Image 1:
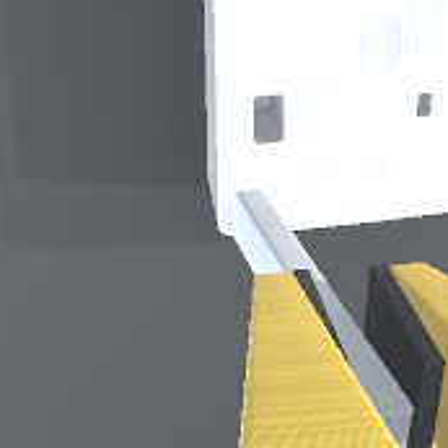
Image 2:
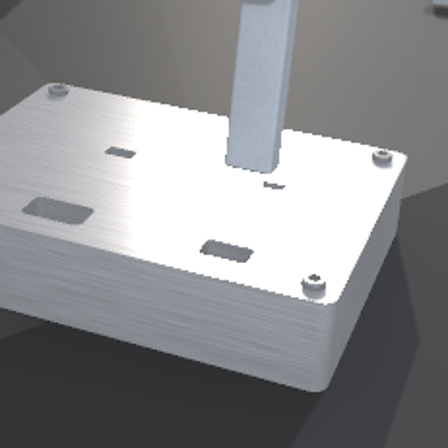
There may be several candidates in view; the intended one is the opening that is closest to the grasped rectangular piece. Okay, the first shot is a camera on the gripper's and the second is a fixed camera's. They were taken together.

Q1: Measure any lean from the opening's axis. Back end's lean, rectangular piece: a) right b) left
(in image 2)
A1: a
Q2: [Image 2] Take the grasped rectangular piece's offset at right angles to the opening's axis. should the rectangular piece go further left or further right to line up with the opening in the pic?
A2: further left
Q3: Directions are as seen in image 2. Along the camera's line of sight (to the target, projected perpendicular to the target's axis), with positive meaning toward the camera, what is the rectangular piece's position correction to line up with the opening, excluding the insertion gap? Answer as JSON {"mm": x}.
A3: {"mm": -9}
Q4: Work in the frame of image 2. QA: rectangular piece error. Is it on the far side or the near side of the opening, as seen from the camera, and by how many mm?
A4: Near side, 9 mm
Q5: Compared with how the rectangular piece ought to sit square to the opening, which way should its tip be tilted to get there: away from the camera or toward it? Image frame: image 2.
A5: Away from the camera
